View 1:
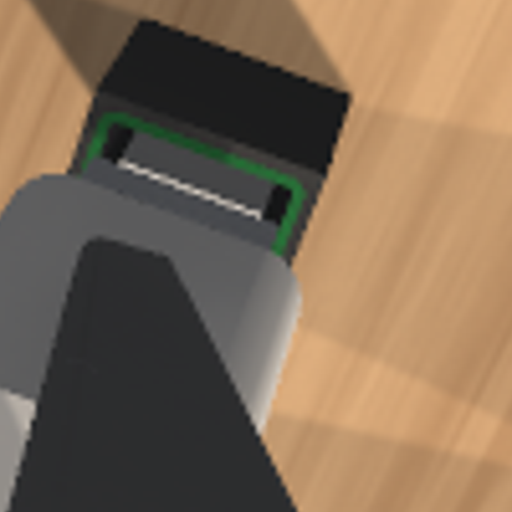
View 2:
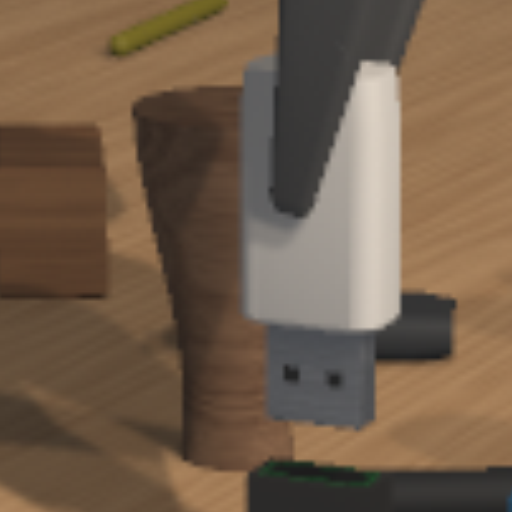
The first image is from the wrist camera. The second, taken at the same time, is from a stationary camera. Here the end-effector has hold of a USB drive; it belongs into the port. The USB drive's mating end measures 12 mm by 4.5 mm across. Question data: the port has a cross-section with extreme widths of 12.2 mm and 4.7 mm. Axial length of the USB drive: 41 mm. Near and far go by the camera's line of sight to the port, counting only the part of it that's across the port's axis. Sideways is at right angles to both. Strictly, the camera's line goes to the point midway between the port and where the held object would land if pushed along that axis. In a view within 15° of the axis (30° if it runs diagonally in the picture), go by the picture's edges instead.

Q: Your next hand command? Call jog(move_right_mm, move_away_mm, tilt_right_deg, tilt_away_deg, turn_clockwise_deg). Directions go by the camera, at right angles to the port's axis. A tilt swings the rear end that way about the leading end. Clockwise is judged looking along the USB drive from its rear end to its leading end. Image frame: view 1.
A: jog(0.0, 0.0, 0, 0, 0)
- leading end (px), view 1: (174, 221)
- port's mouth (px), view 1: (190, 188)
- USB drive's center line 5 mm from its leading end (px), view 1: (161, 249)
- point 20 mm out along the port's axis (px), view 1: (138, 300)
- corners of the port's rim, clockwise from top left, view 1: (111, 120), (294, 189), (269, 255), (87, 187)
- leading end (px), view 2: (319, 420)
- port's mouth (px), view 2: (319, 473)
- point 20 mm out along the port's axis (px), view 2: (320, 304)
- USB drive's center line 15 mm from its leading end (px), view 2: (320, 292)
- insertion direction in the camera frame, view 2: [-0.03, 0.91, 0.40]
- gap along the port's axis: 6 mm
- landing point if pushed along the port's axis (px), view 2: (319, 473)
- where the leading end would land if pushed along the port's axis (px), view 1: (190, 188)
